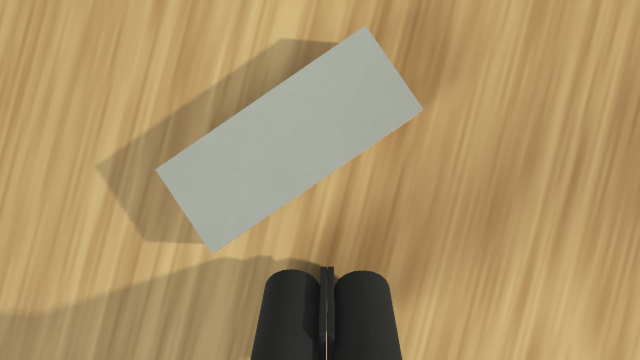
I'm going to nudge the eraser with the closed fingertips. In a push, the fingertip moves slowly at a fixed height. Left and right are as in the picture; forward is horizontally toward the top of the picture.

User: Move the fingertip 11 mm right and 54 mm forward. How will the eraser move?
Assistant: It slides, and turns counterclockwise by about 25° (seen from above).
